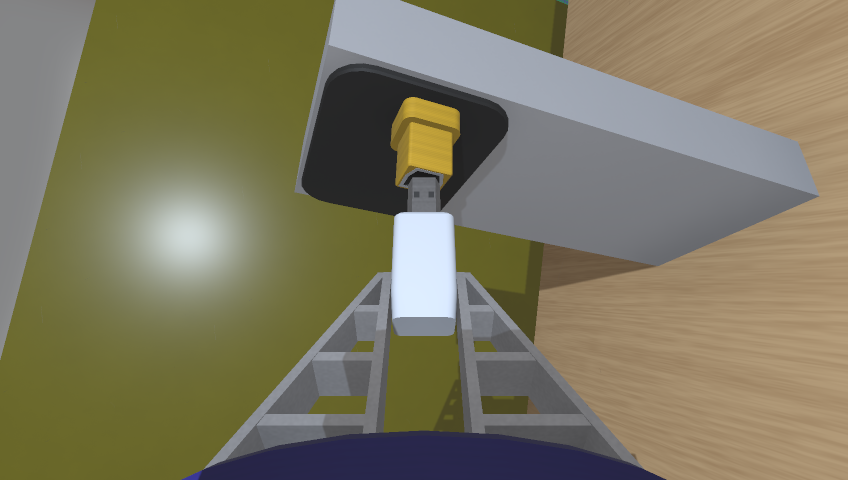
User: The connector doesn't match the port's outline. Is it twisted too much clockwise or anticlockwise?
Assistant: anticlockwise
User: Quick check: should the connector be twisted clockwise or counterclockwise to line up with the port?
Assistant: clockwise
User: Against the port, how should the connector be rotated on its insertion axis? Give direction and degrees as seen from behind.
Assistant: Clockwise 20.8°
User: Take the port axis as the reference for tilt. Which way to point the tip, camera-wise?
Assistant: Toward the camera.
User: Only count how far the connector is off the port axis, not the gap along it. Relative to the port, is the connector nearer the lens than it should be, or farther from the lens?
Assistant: Nearer
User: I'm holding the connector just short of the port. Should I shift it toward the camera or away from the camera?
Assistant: I should shift it away from the camera.
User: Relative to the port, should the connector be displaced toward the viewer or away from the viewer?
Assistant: Away from the viewer
